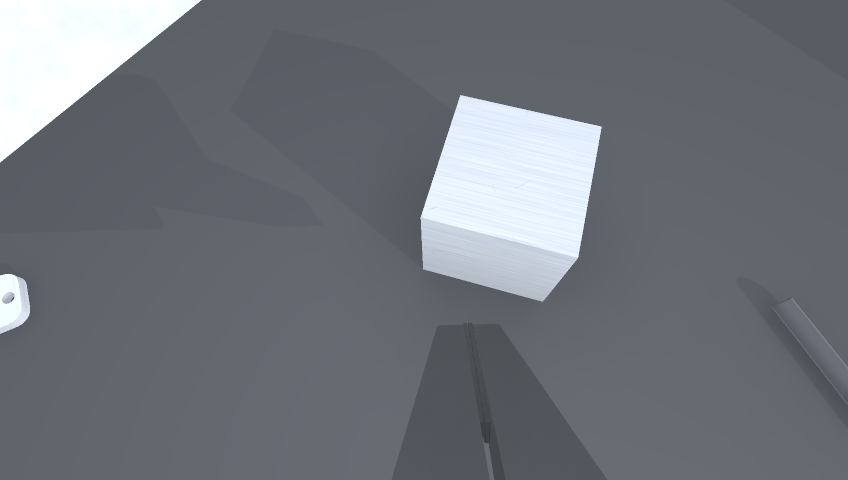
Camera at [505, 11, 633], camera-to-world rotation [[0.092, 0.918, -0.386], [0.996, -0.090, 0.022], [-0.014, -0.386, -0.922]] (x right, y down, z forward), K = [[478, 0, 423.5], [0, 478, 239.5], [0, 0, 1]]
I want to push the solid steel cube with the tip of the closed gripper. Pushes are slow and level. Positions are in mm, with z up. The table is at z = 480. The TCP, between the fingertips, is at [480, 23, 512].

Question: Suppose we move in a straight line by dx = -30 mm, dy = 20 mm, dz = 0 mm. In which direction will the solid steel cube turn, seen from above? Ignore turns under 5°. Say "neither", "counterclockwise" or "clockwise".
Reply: counterclockwise
